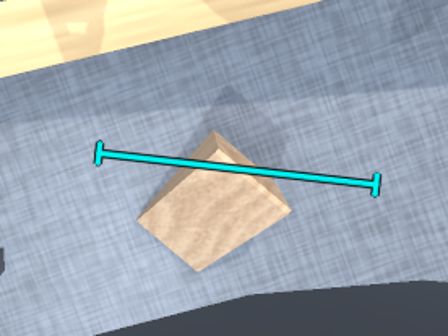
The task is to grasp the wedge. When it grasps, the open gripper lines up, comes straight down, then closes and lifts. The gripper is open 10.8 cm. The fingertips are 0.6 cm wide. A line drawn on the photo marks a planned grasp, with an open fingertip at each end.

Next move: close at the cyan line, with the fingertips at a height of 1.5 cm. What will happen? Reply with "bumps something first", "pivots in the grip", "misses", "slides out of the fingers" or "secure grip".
slides out of the fingers
